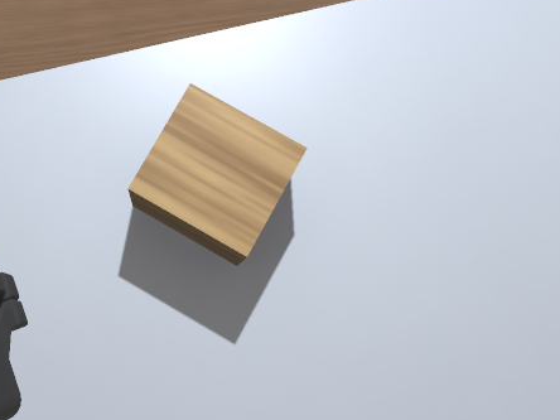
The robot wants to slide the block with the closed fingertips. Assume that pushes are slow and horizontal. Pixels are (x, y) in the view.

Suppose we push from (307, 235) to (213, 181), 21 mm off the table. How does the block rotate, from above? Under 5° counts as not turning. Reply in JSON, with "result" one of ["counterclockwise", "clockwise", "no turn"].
{"result": "no turn"}
